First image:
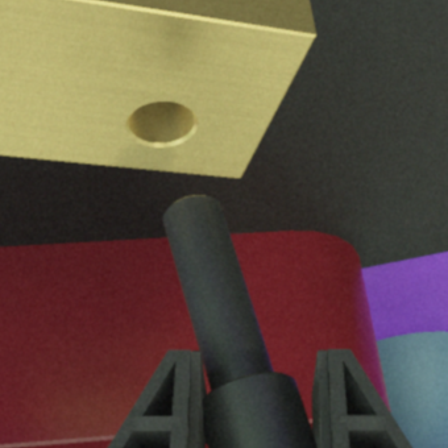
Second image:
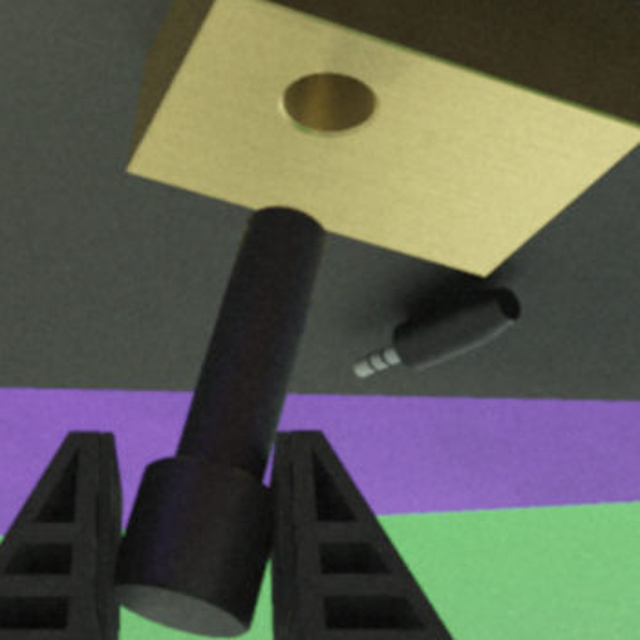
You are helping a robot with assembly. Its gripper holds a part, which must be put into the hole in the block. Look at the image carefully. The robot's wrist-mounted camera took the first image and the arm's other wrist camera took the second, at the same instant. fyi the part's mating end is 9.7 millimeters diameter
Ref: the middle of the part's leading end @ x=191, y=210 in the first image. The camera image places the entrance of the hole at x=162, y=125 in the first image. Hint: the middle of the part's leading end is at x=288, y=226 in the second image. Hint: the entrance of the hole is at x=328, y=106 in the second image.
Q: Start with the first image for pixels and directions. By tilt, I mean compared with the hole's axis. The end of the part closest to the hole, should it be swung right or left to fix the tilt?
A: It should be swung right.
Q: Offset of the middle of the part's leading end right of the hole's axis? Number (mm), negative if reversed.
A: +3.4
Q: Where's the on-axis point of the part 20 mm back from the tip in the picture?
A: x=223, y=316
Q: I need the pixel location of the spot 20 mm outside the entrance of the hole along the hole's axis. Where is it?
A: x=171, y=223
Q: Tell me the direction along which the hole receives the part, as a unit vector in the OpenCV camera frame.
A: [-0.11, -0.88, 0.47]
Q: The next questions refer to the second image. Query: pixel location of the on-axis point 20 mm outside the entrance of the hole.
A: x=317, y=245
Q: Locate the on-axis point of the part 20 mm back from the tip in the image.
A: x=245, y=377
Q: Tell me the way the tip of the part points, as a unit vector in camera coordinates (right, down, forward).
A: [0.28, -0.86, 0.44]
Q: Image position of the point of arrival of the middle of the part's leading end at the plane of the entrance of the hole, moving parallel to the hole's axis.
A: x=300, y=103
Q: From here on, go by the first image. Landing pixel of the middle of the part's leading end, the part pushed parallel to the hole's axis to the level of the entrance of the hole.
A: x=181, y=123
